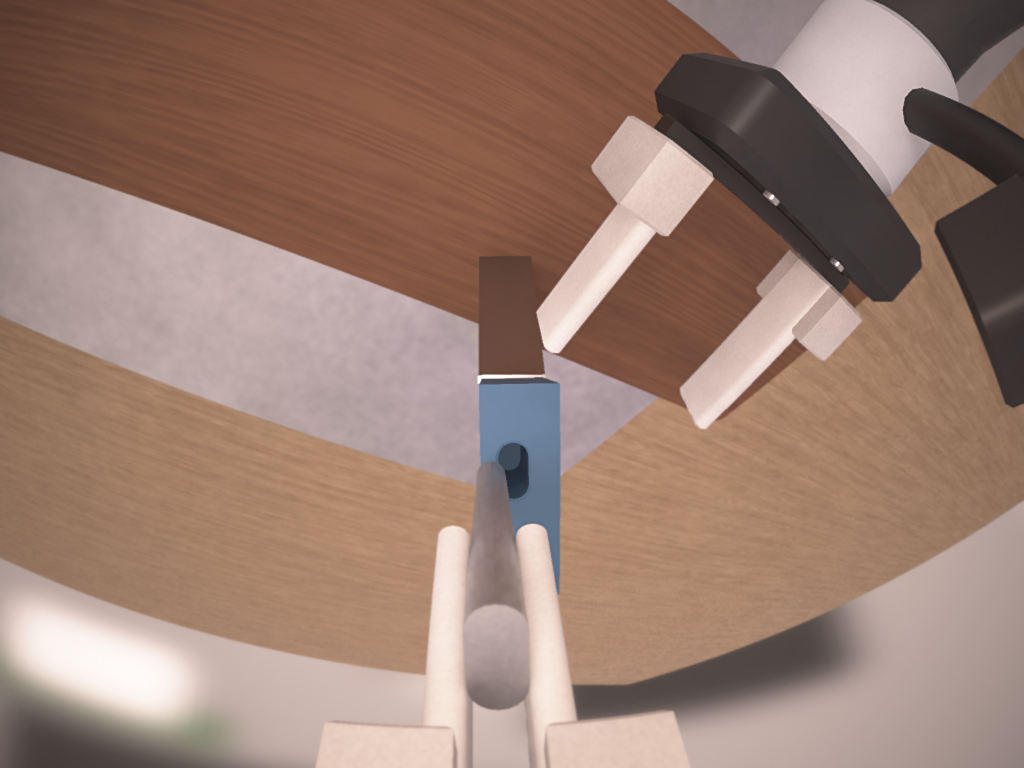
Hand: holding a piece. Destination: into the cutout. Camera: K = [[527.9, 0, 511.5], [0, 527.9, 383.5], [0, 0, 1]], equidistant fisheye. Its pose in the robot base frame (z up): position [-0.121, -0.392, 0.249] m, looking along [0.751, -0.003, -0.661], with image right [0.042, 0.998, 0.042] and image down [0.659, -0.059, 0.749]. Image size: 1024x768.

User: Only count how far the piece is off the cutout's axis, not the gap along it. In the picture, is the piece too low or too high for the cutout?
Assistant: It's too low in the picture.
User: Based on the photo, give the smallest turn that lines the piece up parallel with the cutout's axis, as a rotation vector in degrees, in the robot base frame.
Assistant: [0, 0, 0]
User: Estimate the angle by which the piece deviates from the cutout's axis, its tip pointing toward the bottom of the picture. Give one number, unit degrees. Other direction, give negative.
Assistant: 0.0
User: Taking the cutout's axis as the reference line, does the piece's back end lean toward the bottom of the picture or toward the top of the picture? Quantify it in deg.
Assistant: 0.0 deg
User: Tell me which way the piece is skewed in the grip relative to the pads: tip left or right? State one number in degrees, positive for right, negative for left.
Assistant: 0.0
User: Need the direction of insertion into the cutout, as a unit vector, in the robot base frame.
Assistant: [0.71, -0.05, -0.70]
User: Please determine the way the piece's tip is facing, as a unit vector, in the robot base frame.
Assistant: [0.71, -0.05, -0.70]
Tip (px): (491, 489)
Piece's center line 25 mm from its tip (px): (492, 511)
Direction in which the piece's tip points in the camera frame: [-0.04, -0.05, 1.00]
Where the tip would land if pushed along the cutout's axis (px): (491, 482)
